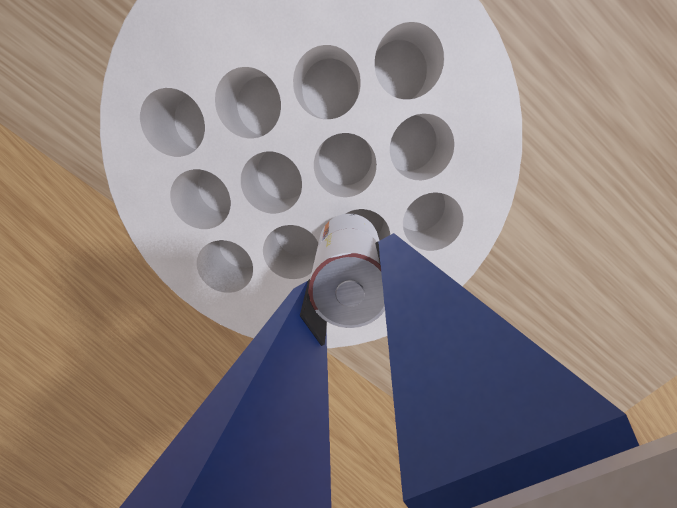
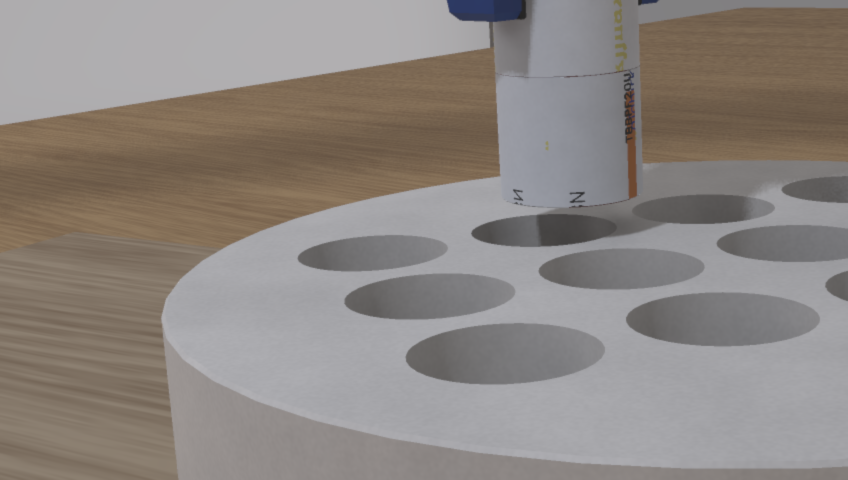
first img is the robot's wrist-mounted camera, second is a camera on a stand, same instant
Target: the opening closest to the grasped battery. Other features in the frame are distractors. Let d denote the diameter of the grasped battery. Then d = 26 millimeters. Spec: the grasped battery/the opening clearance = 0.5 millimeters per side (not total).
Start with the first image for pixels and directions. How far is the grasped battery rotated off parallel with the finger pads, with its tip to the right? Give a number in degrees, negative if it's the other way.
0
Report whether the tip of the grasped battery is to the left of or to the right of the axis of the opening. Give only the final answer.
left
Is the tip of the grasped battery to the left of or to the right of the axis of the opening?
left
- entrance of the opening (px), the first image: [361, 237]
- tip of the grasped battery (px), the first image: [348, 242]
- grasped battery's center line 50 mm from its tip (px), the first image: [350, 292]
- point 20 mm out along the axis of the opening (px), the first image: [362, 252]
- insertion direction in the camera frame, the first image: [0.02, -0.34, 0.94]
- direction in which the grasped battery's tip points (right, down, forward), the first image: [0.02, -0.34, 0.94]
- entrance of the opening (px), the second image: [543, 229]
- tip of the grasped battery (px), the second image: [571, 194]
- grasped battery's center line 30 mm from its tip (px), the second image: [565, 30]
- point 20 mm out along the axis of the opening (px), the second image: [539, 122]
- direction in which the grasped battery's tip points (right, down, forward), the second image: [0.06, 0.97, 0.22]
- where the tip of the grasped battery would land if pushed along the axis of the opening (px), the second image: [573, 227]
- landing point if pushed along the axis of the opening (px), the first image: [348, 238]
